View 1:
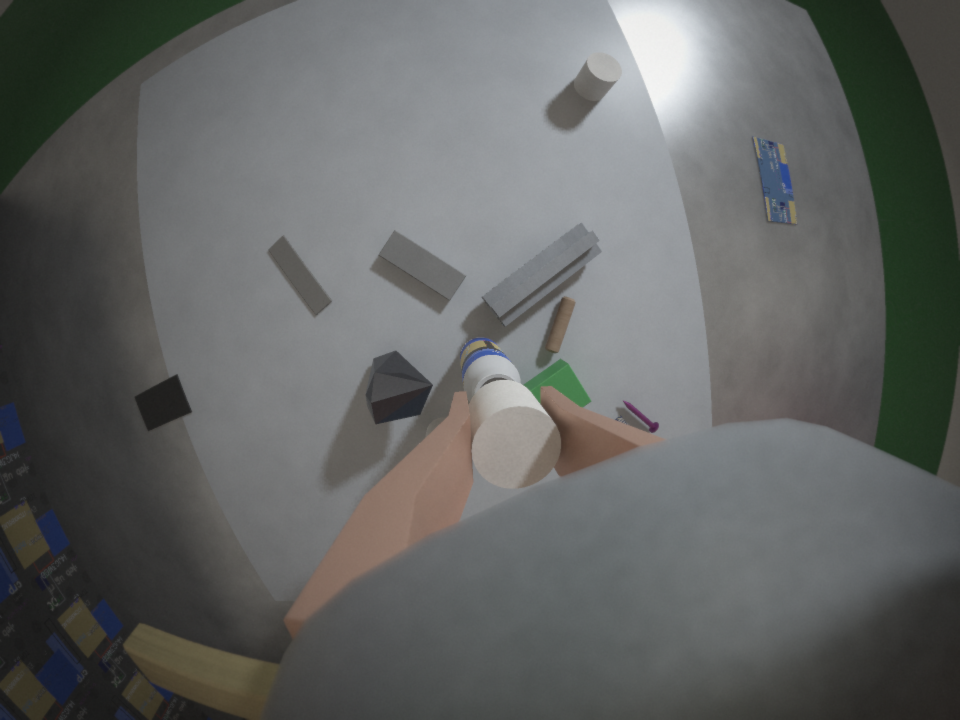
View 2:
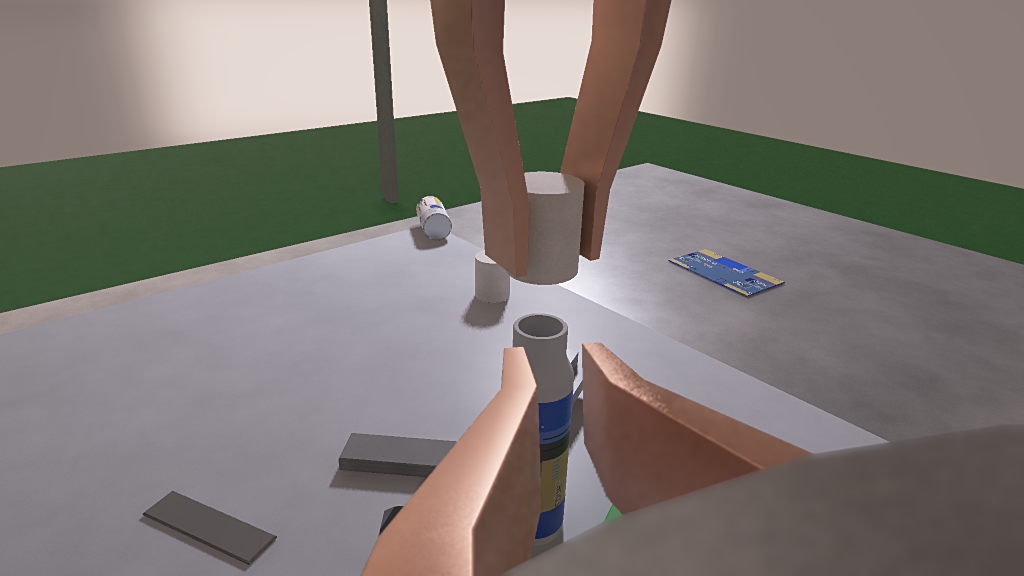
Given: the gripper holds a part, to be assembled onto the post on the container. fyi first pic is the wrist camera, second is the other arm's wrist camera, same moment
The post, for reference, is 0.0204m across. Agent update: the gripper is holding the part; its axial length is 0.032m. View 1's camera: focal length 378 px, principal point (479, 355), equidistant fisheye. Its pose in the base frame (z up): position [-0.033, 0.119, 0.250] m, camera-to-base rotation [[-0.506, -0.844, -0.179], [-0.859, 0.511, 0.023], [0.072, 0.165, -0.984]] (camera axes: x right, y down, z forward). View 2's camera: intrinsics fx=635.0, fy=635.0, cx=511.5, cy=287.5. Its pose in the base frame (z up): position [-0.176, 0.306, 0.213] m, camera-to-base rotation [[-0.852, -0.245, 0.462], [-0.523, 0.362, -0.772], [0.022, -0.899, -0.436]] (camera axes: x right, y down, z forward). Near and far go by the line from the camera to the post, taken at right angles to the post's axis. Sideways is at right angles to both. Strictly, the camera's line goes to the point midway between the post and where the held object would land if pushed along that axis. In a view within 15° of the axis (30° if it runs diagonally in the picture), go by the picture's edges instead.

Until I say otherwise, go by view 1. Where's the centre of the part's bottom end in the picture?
(502, 414)
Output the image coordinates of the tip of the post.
(497, 396)
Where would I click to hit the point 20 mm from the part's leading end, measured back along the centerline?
(511, 434)
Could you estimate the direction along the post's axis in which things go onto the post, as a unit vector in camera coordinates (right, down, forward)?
[-0.07, -0.17, 0.98]
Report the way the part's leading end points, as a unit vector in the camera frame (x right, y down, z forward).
[-0.07, -0.17, 0.98]
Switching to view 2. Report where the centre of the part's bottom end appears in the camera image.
(541, 269)
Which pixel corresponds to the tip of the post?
(540, 325)
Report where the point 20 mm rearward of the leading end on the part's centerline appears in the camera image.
(543, 215)
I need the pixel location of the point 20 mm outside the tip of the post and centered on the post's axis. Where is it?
(543, 276)
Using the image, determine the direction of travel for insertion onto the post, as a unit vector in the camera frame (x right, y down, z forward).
[-0.02, 0.90, 0.44]
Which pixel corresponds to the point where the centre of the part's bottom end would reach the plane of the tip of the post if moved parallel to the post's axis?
(538, 326)
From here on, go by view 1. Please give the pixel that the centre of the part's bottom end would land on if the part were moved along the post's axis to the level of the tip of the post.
(495, 397)
